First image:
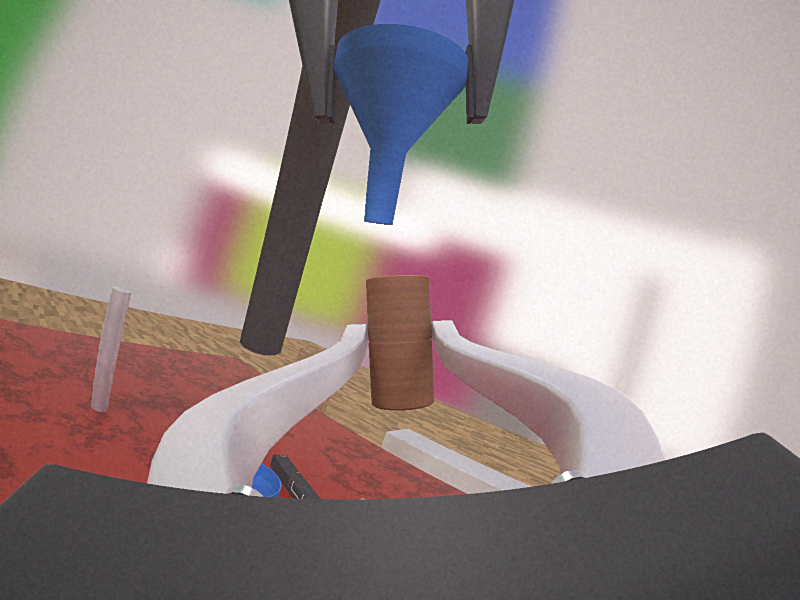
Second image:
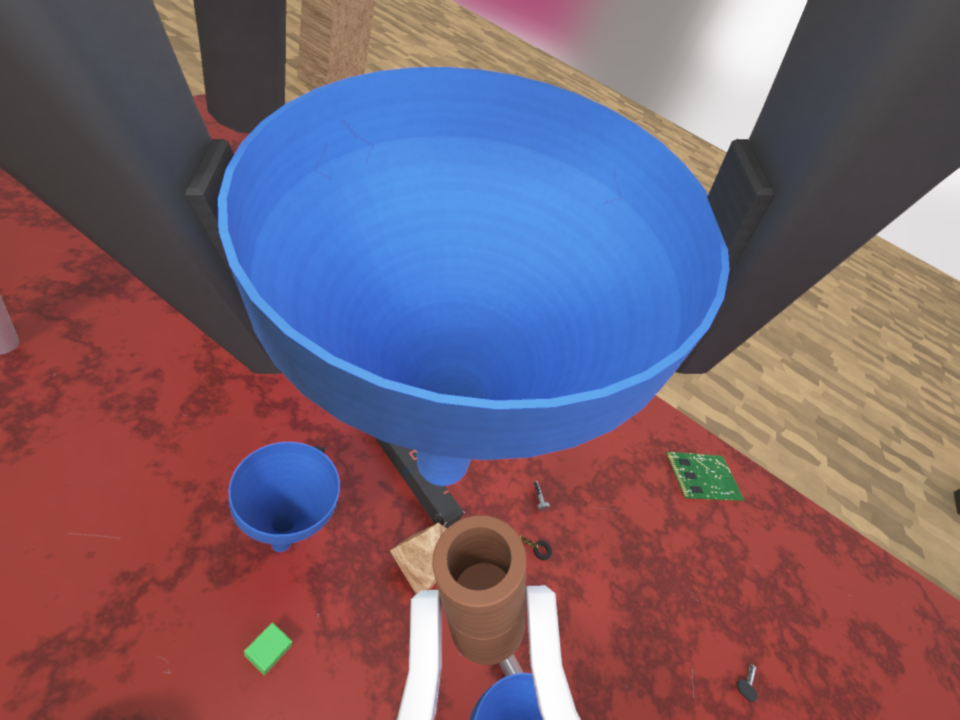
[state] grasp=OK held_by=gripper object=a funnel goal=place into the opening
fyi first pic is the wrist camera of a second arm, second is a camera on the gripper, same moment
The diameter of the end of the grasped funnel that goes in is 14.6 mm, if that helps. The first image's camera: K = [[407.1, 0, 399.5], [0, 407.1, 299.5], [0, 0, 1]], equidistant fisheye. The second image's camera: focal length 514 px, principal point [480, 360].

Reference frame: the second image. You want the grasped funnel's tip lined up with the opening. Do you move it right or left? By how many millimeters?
4.8 mm right
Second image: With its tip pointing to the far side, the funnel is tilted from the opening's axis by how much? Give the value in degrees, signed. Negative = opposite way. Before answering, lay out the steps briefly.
Tip at [442, 461]
50 mm back along its center line: [465, 322]
If it were straight, that would be at [409, 280]
The difference has a component of 41.4 px to the near side
At about 3.99 px/mm, that's 41.4 / 3.99 = 10.4 mm
Its back end leans asin(10.4 / 50) = 12° that way, so its tip points to the far side
Final answer: +12
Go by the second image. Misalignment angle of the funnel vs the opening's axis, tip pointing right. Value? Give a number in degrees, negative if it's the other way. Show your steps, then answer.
Tip at [442, 461]
50 mm back along its center line: [465, 322]
If it were straight, that would be at [409, 280]
The difference has a component of 47.7 px right
At about 6.54 px/mm, that's 47.7 / 6.54 = 7.3 mm
Its back end leans asin(7.3 / 50) = 8° that way, so its tip points left
Final answer: -8
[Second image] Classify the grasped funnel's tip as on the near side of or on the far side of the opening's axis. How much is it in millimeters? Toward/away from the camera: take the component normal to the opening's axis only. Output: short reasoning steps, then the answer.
The second image: tip at [442, 461], opening at [478, 557]
The first image: tip at [378, 223], opening at [397, 278]
Let g be the gap along the axis, d the offset away from the second image's camera, and s the offset to the right in the second image
s ≈ -4.8 mm
In the second image it looks 21.3 mm out along the axis: 0.42 g + 0.91 d + 0.04 s = 21.3
In the first image it looks 22.3 mm out along the axis: 0.99 g - 0.1 d - 0.02 s = 22.3
Solving: g = 23.7 mm, d = 12.7 mm
Final answer: 12.7 mm to the far side
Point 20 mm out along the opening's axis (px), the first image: [395, 224]
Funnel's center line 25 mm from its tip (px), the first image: [386, 162]
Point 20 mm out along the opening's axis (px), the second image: [473, 516]
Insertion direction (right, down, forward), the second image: [0.06, 0.71, 0.70]
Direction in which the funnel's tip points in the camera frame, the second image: [-0.12, 0.57, 0.81]
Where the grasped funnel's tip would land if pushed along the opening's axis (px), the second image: [452, 513]
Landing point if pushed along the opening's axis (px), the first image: [380, 282]
